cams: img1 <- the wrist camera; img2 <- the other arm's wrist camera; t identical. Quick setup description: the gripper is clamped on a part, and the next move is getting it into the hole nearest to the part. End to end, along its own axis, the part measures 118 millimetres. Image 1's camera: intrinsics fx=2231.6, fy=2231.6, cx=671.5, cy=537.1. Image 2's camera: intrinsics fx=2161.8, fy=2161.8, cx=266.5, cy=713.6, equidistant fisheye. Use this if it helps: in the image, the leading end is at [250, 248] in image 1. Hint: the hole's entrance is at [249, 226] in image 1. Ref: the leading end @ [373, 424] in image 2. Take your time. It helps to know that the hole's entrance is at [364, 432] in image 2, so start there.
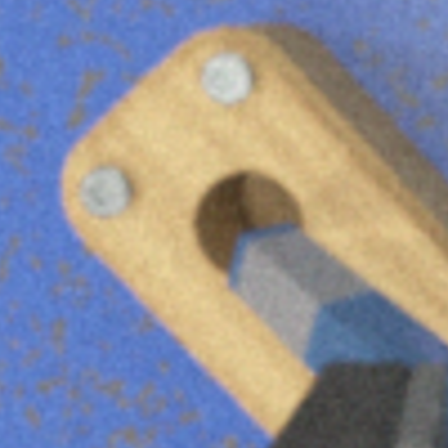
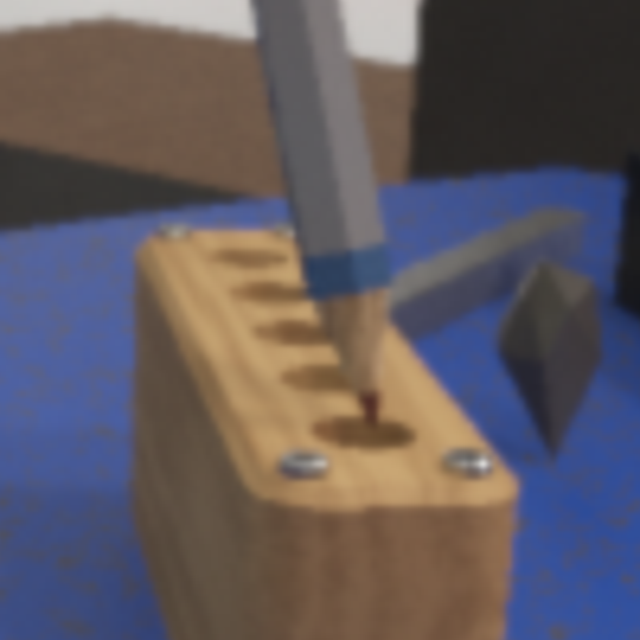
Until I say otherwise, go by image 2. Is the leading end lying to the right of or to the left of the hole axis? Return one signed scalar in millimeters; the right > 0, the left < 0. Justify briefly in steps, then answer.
Leading end at [373, 424], hole at [364, 432]
Gap along the axis ≈ 0.3 mm
Pushed straight in, it lands at [373, 427]
Its miss has a component of 8.9 px to the right
Scale that way ≈ 9.71 px/mm
Offset = 8.9 / 9.71 = 0.9 mm
So: 0.9
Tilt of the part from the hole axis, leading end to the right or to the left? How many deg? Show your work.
Leading end at [373, 424]
30 mm back along its center line: [320, 139]
If it were straight, that would be at [391, 139]
The difference has a component of 71.2 px to the left
At about 9.96 px/mm, that's 71.2 / 9.96 = 7.1 mm
Its tail end leans asin(7.1 / 30) = 14° that way, so its leading end points to the right
So: right, 14°
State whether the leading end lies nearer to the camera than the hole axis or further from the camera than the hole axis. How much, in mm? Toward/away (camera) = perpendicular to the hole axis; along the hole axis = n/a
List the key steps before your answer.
Leading end at [373, 424], hole at [364, 432]
Gap along the axis ≈ 0.3 mm
Pushed straight in, it lands at [373, 427]
Its miss has a component of 6.0 px further from the camera
Scale that way ≈ 3.03 px/mm
Offset = 6.0 / 3.03 = 2.0 mm
So: further, 2.0 mm
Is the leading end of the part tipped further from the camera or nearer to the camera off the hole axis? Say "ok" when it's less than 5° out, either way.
nearer
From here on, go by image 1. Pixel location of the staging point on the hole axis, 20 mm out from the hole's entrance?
[219, 249]
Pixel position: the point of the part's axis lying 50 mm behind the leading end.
[359, 346]
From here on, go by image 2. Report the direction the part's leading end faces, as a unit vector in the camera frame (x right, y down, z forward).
[0.18, 0.95, 0.24]
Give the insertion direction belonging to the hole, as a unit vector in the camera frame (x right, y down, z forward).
[-0.04, 0.90, 0.44]
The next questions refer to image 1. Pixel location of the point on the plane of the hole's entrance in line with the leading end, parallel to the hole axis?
[251, 248]
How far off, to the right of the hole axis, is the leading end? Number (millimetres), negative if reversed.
0.1
